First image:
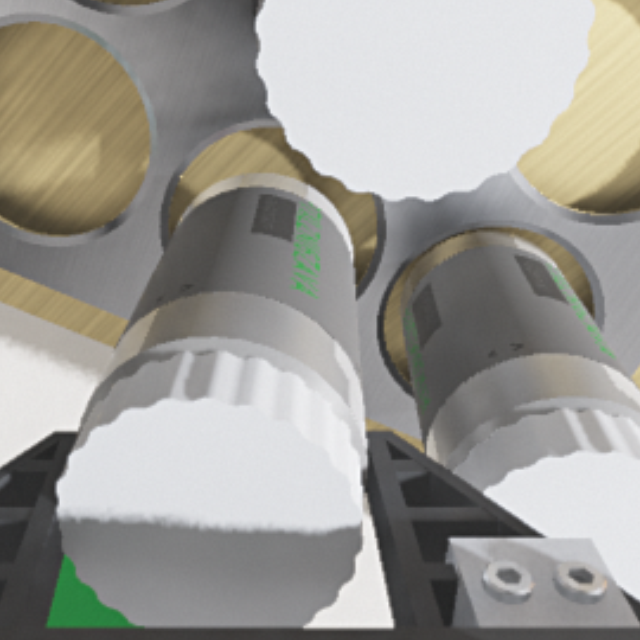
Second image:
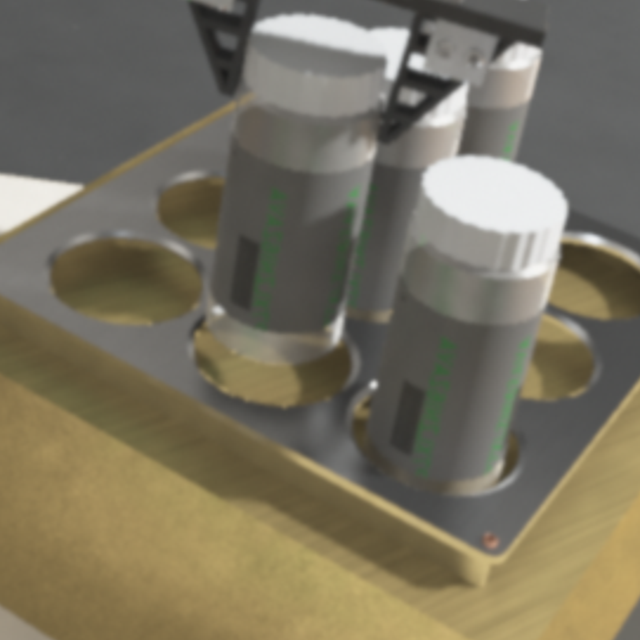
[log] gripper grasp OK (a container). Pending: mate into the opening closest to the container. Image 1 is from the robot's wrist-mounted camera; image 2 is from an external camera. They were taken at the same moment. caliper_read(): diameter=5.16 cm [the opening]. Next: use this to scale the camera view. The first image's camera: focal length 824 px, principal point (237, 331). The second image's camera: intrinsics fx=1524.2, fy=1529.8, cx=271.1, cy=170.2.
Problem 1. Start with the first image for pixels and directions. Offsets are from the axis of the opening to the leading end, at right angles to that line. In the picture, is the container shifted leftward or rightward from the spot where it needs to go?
It's shifted leftward.

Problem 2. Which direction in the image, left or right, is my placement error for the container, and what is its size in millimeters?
Left, 1 mm

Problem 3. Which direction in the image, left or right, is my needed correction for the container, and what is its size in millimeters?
Right, 1 mm

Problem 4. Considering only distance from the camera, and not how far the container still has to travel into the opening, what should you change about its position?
Move it closer to the camera
